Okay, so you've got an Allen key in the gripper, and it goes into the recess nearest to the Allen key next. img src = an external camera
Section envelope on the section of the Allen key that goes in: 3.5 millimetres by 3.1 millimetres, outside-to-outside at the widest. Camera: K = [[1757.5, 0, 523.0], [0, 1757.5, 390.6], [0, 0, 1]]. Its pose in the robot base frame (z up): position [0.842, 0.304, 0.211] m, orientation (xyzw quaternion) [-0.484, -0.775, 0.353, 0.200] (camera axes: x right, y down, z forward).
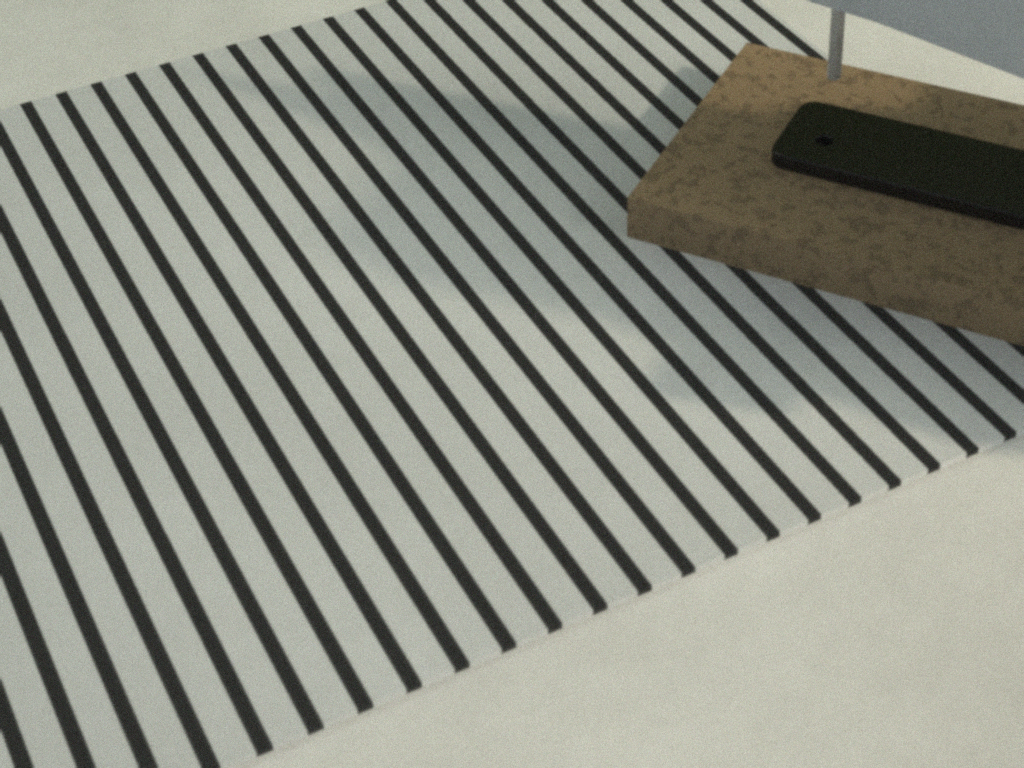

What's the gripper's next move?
Tilt the Allen key's tail end 5 degrees further from the camera, pivoting on its leading end. Turn it 4 degrees anticlockwise, as seen from its tail end. Move the Allen key 1 mm to the left and 3 mm nearer to the camera. Then slide it straight in.
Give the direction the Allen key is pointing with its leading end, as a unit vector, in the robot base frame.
[-0.10, 0.00, -1.00]
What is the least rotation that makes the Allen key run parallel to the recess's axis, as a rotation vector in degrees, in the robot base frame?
[0, -5, 0]
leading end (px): (833, 77)
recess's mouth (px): (824, 140)
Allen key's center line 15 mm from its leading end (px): (837, 25)
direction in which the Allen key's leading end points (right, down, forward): [0.07, 0.68, 0.73]
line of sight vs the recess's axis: 56 degrees
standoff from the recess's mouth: 16 mm
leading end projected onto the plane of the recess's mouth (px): (828, 133)
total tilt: 5 degrees
